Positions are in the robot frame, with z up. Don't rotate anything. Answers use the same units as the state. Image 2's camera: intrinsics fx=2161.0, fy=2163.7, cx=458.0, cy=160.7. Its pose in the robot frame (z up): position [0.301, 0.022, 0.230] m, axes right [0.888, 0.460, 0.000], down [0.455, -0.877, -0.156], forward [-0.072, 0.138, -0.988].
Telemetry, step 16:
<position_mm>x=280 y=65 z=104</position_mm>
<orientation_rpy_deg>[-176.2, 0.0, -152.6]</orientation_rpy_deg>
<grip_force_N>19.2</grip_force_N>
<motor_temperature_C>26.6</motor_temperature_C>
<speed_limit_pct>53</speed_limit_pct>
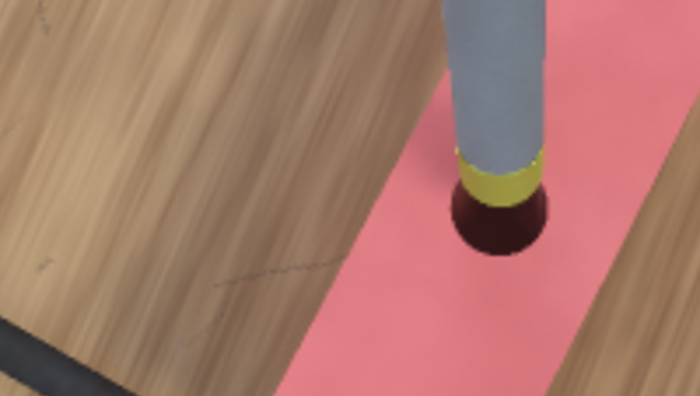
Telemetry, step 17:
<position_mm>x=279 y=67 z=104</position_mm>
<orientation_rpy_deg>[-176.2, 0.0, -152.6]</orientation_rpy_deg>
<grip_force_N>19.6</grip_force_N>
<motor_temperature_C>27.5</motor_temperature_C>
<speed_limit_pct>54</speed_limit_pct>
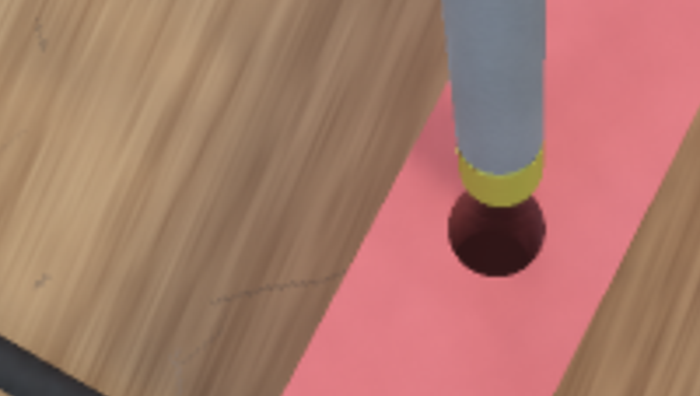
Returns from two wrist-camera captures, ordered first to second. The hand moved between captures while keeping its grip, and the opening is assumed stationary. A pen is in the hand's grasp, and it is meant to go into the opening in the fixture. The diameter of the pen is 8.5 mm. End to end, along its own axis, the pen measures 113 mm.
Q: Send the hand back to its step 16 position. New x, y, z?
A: x=280 y=65 z=104

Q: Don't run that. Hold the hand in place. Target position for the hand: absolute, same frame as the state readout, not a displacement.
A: x=279 y=67 z=104
